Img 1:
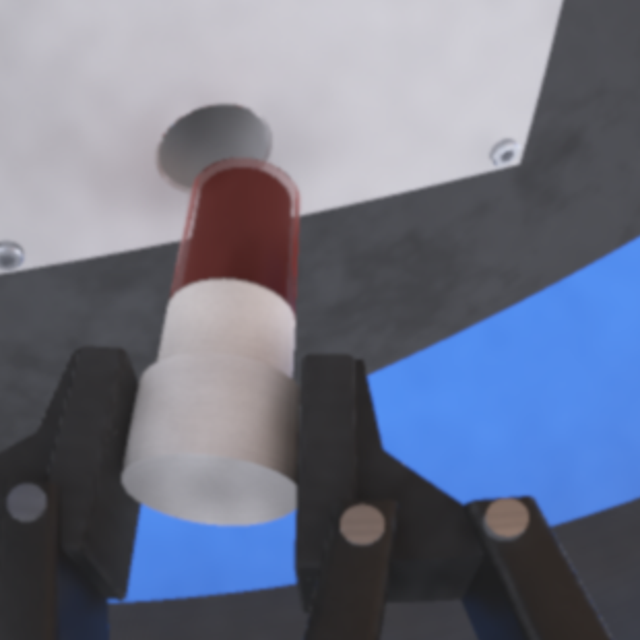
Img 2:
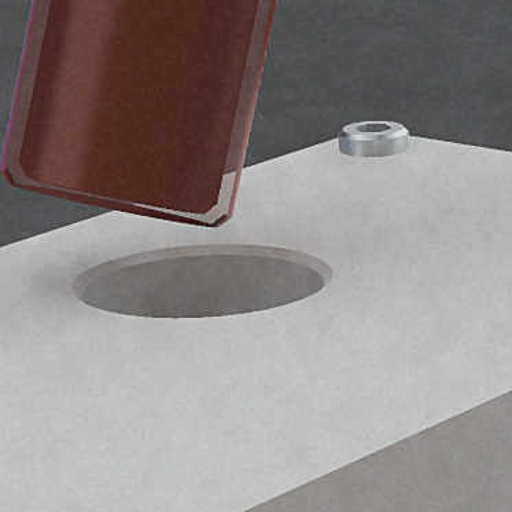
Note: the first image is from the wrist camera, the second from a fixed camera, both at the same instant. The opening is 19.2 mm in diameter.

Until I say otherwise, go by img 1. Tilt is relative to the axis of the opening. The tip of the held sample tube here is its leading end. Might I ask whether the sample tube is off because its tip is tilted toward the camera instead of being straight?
No
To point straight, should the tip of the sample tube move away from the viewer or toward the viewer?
toward
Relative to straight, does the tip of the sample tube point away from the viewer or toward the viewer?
away
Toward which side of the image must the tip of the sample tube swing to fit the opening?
Left
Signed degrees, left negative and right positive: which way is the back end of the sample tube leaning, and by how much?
-19°
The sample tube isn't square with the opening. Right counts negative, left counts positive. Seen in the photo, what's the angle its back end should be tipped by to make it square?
-19°
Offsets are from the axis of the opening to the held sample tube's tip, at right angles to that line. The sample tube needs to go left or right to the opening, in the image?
Left
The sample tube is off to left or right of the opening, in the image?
Right
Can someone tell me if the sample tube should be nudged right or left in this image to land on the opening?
It should be nudged left.
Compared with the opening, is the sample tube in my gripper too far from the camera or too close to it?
It's too far from the camera.
